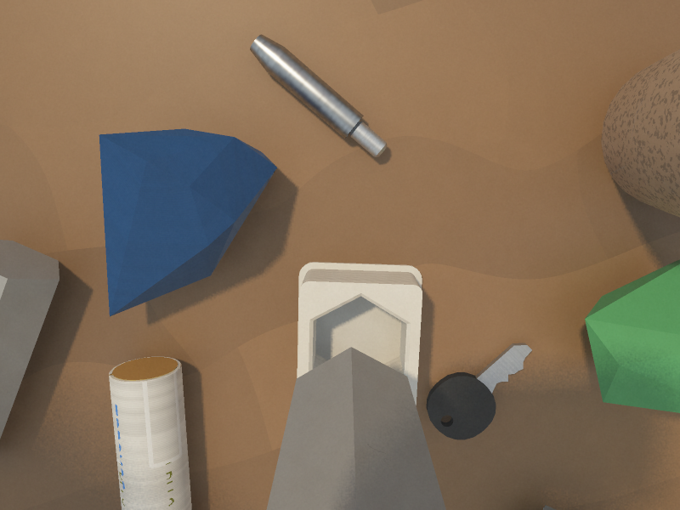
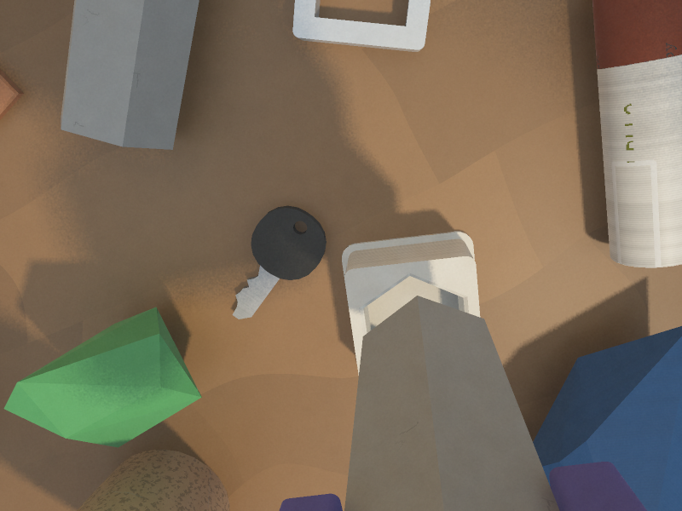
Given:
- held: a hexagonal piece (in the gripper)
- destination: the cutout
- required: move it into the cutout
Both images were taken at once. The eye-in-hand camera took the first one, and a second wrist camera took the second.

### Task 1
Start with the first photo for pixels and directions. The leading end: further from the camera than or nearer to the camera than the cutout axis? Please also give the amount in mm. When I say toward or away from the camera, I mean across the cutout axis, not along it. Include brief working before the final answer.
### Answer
The first photo: leading end at (352, 407), cutout at (359, 349)
The second photo: leading end at (428, 359), cutout at (416, 330)
Let g be the gap along the axis, d the offset away from the first photo's camera, and s the offset to the right in the first photo
s ≈ -2.0 mm
In the first photo it looks 13.8 mm out along the axis: 0.34 g + 0.94 d + 0.02 s = 13.8
In the second photo it looks 6.4 mm out along the axis: 0.41 g - 0.91 d + 0.03 s = 6.4
Solving: g = 26.9 mm, d = 5.0 mm
=> further, 5.0 mm

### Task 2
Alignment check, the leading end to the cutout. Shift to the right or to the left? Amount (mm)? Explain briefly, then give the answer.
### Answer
Leading end at (352, 407), cutout at (359, 349)
Gap along the axis ≈ 27.0 mm
Pushed straight in, it lands at (352, 366)
Its miss has a component of 6.9 px to the left
Scale that way ≈ 3.49 px/mm
Offset = 6.9 / 3.49 = 2.0 mm
=> right, 2.0 mm

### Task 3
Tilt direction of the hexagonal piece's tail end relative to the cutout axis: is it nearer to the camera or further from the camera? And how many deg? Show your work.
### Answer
Leading end at (352, 407)
30 mm back along its center line: (354, 476)
If it were straight, that would be at (352, 478)
The difference has a component of 2.1 px nearer to the camera
At about 4.9 px/mm, that's 2.1 / 4.9 = 0.4 mm
Its tail end leans asin(0.4 / 30) = 1° that way, so its leading end points further from the camera
=> nearer, 1°

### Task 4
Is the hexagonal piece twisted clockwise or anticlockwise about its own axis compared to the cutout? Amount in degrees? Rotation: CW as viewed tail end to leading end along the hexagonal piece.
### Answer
anticlockwise, 3°

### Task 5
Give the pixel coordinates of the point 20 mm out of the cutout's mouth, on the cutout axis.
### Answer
(360, 376)

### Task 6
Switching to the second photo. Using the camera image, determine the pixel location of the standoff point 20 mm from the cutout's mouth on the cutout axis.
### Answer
(420, 365)

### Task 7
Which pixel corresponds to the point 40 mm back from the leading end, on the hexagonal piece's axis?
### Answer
(444, 482)

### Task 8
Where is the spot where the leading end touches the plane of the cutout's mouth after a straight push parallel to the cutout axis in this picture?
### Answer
(420, 312)
